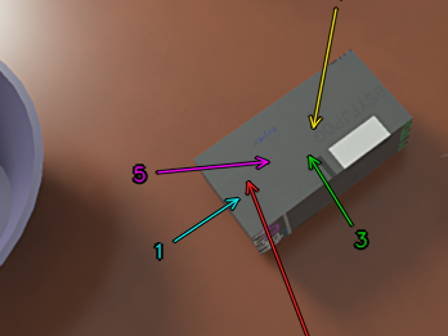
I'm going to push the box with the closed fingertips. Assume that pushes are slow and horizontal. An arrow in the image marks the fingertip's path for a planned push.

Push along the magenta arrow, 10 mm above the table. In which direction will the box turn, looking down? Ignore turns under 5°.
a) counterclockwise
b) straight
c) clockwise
a
